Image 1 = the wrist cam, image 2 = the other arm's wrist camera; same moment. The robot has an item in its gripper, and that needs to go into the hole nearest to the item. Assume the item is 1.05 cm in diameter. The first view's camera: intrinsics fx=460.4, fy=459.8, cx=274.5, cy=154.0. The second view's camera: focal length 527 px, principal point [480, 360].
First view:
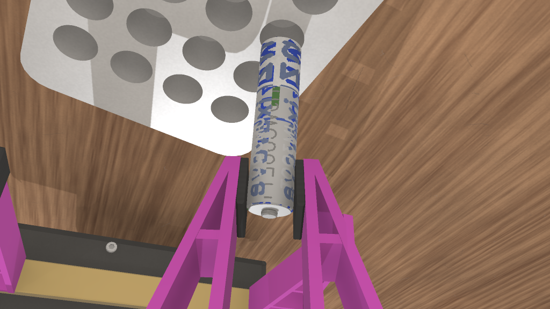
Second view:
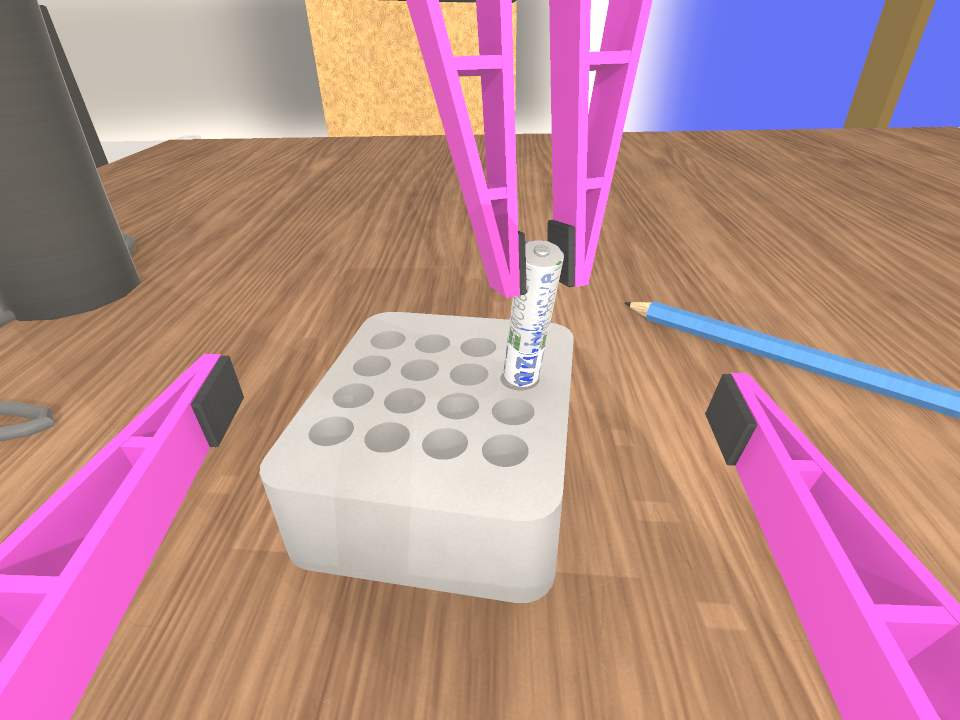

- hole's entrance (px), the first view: [282, 38]
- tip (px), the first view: [281, 48]
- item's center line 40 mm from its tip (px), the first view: [270, 193]
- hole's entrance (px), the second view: [519, 378]
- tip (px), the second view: [521, 373]
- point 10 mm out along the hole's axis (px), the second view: [520, 350]
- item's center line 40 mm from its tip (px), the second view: [539, 266]
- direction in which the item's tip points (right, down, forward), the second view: [-0.05, 0.65, 0.76]
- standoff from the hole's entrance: 3 mm
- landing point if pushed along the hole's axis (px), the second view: [521, 380]
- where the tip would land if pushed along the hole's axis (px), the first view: [281, 42]
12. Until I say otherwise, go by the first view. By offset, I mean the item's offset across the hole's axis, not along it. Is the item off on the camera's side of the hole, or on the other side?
the other side
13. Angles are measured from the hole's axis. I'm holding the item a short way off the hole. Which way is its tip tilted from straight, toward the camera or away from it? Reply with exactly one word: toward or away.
toward
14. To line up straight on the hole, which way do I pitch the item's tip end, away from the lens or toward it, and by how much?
Away from the lens, 16°
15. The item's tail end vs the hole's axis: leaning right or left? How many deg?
left, 1°
